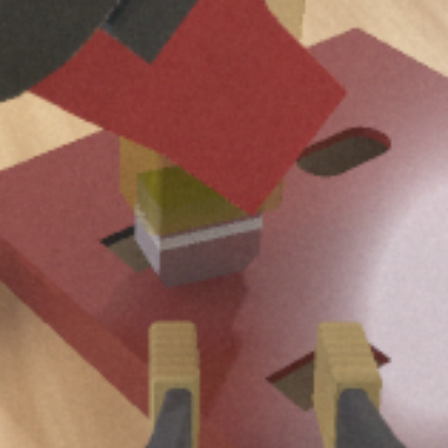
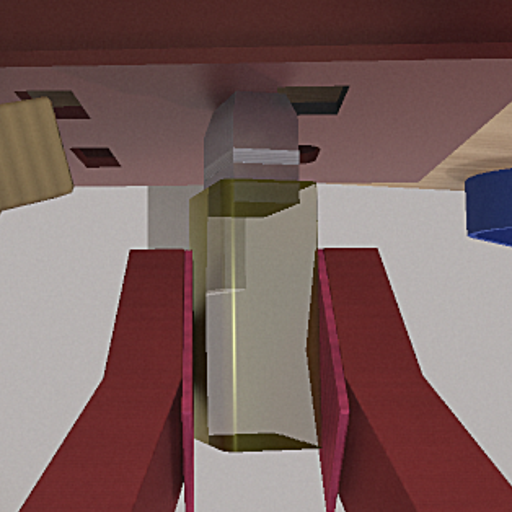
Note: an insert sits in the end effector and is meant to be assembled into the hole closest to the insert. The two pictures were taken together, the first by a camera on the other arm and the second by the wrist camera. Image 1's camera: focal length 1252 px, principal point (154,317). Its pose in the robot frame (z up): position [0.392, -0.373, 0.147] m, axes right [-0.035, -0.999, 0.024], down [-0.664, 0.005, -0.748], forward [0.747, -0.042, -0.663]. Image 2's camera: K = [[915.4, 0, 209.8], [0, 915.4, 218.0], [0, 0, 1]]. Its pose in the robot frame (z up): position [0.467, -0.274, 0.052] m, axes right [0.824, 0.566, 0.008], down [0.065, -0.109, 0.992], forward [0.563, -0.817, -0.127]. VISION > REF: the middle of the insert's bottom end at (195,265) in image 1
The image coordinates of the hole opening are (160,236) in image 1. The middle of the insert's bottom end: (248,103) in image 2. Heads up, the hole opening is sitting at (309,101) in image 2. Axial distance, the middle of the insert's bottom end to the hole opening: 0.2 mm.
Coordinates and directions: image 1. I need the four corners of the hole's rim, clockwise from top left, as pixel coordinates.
(98,240), (181,202), (221,232), (137,272)

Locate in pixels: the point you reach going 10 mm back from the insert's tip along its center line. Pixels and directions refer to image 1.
(198,217)

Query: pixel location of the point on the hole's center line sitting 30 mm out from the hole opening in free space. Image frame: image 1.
(165,85)

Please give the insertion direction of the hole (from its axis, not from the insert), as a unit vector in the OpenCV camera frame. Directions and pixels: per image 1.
[-0.02, 0.75, 0.66]

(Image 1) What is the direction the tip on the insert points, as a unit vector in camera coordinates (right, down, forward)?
[-0.02, 0.75, 0.66]

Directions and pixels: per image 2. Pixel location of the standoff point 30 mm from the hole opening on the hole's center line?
(313,287)

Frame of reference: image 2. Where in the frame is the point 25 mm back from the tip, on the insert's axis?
(250,257)

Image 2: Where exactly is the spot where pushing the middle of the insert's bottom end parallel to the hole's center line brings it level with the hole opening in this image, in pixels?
(248,102)

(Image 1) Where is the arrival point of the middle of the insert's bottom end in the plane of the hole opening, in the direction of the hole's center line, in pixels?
(195,266)

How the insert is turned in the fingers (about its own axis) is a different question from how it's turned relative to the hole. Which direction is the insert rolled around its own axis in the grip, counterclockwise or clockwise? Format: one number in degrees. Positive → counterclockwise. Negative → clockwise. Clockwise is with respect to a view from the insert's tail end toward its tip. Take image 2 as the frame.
-14.3

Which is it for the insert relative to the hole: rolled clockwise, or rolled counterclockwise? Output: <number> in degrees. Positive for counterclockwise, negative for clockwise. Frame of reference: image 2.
-16.6

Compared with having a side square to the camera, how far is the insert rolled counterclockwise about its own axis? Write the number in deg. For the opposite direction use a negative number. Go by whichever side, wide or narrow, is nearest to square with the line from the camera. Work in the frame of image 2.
-17.3

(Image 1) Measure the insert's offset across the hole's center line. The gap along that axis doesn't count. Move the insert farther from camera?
Yes

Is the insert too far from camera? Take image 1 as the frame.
No
